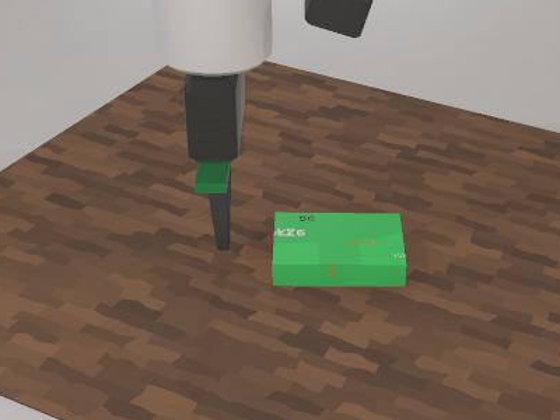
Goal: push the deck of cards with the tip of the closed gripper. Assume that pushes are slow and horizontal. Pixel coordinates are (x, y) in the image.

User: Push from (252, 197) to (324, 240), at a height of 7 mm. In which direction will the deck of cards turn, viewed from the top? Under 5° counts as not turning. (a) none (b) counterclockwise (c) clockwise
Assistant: b
